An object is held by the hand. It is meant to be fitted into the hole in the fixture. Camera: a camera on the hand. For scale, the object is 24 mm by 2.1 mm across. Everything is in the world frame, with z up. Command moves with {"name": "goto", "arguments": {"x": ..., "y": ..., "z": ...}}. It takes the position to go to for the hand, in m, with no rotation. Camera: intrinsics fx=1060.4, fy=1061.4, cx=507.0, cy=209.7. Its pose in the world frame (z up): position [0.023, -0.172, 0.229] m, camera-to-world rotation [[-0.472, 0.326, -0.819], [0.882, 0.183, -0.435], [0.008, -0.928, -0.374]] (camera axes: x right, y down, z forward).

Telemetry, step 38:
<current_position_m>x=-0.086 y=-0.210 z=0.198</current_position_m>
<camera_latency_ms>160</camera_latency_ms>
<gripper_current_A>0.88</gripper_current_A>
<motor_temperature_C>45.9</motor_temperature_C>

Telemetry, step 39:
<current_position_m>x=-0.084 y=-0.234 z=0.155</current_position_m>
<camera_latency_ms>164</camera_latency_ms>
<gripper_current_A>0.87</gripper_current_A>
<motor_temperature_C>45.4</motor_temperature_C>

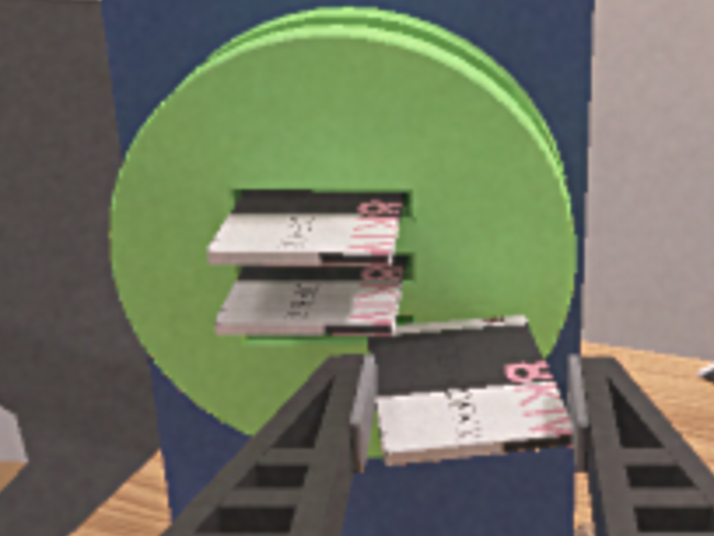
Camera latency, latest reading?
164 ms
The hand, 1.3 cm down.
{"name": "goto", "arguments": {"x": -0.084, "y": -0.234, "z": 0.142}}
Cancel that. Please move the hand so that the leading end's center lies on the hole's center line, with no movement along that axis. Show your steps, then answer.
Now at x=-0.084 y=-0.234 z=0.155
Move by x=0.009 y=-0.016 z=-0.003
x: -0.084 + 0.009 = -0.075
y: -0.234 - 0.016 = -0.250
z: 0.155 - 0.003 = 0.152
Answer: {"name": "goto", "arguments": {"x": -0.075, "y": -0.250, "z": 0.152}}
